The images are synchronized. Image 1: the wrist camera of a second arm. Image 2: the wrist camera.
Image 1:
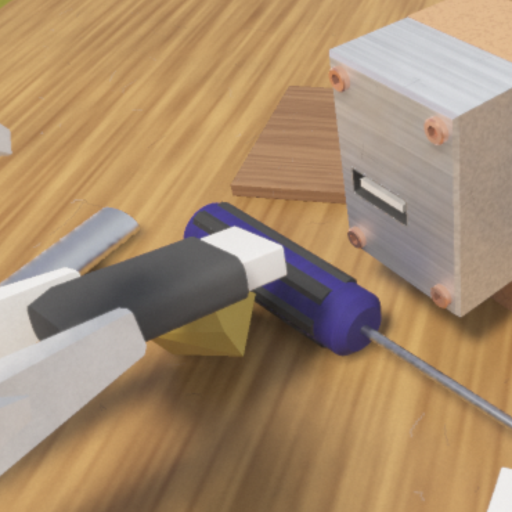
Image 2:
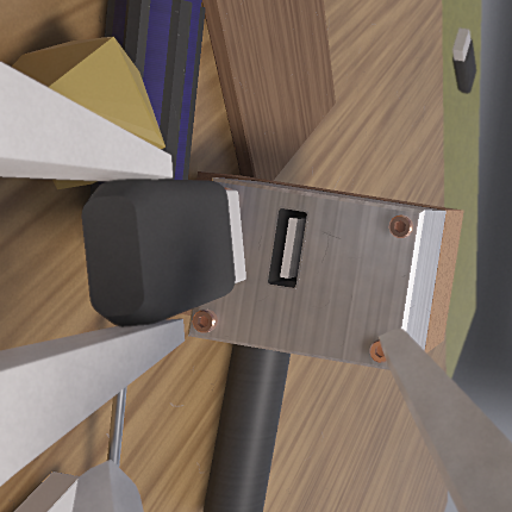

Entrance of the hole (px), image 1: (379, 196)
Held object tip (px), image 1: (260, 249)
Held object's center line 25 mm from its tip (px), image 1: (168, 286)
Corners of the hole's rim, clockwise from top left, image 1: (352, 168), (405, 201), (407, 226), (354, 192)
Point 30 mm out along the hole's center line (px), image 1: (287, 248)
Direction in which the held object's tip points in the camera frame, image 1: [0.69, -0.32, 0.65]
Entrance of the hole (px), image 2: (287, 248)
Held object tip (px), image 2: (225, 236)
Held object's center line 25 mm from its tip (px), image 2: (181, 244)
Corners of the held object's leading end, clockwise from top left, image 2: (203, 192), (238, 189), (246, 279), (212, 282)
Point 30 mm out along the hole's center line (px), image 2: (233, 253)
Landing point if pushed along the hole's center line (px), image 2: (289, 232)
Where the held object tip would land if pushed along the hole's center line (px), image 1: (368, 190)
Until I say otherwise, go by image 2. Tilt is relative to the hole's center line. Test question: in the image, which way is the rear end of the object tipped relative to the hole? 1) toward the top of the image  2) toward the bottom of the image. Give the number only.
2
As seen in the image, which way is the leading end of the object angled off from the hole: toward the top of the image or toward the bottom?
top
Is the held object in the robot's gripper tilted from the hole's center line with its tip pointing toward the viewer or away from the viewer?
Away
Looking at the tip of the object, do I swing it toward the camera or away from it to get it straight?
Toward
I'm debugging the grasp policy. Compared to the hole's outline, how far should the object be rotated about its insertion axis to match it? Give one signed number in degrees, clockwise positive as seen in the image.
14°
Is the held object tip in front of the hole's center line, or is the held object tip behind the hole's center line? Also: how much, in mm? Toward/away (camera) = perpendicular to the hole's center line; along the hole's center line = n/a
0.9 mm in front
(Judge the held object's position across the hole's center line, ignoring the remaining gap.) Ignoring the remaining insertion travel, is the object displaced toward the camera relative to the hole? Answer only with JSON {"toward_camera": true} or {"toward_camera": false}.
{"toward_camera": true}
